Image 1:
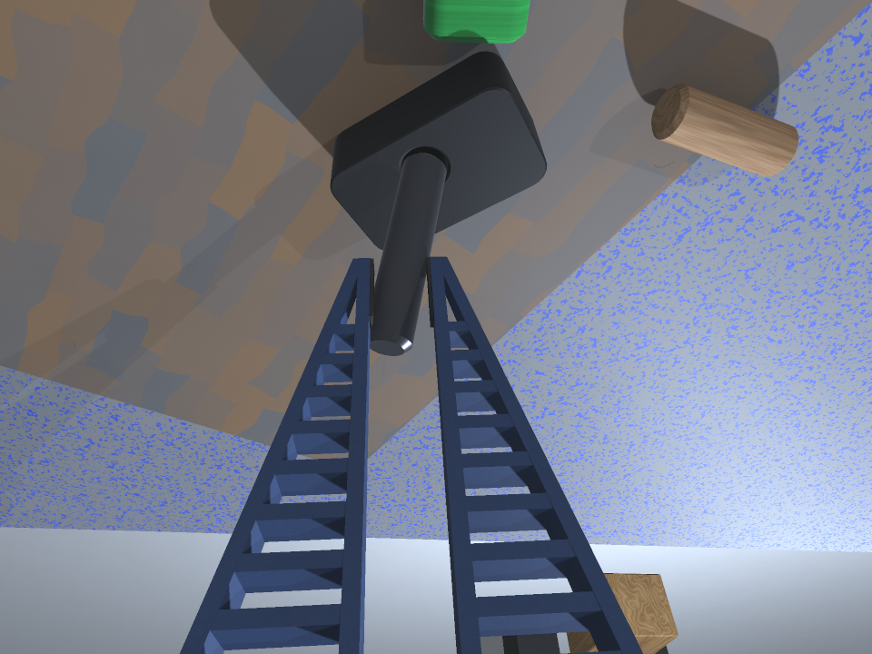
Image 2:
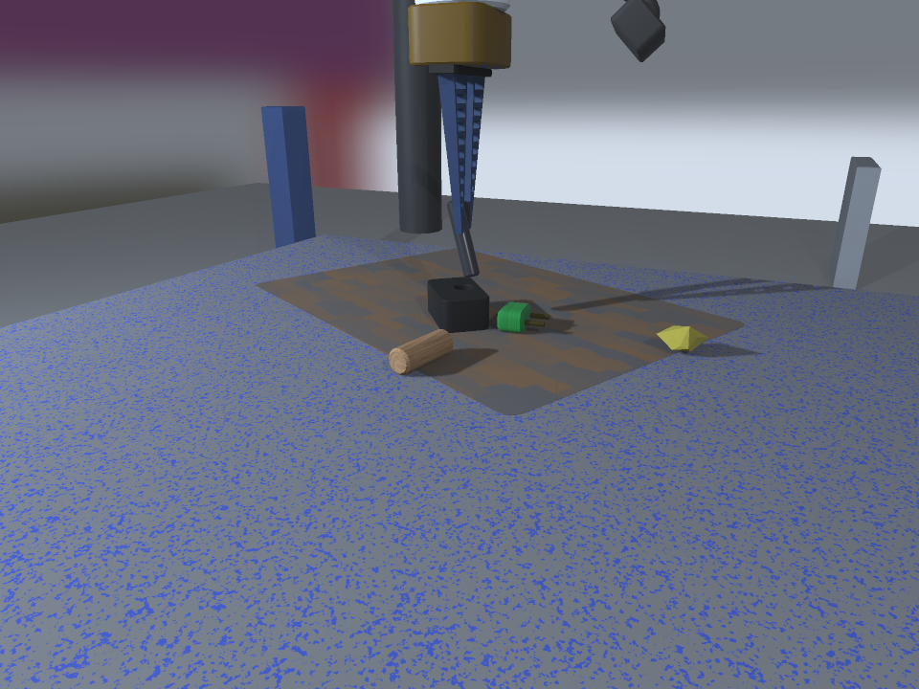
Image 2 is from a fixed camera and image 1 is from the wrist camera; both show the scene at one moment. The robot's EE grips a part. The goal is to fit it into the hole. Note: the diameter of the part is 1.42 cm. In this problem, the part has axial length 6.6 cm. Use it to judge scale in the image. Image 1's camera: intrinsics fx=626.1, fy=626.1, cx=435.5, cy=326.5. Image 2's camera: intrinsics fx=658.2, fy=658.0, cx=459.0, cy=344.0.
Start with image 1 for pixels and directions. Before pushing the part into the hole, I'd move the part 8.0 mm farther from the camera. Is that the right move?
Not yet. Tilt the part's tail end 13° right and 17° closer to the camera, pivoting on its tip. Then make that move, and push it straight in.
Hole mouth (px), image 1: [424, 169]
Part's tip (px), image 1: [425, 164]
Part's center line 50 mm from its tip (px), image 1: [397, 298]
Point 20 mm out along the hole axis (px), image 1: [427, 203]
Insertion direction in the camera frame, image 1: [-0.06, -0.72, 0.69]
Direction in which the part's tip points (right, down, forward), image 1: [0.16, -0.89, 0.43]
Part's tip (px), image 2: [472, 276]
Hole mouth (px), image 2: [463, 287]
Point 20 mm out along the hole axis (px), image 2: [463, 264]
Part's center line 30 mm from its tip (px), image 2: [464, 242]
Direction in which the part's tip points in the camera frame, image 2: [0.24, 0.97, 0.06]
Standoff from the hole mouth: 9.7 mm
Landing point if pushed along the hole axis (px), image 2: [472, 287]
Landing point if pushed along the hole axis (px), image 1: [424, 148]

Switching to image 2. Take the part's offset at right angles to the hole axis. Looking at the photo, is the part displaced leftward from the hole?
No

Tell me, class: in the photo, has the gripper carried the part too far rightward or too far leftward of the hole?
It has carried it too far rightward.
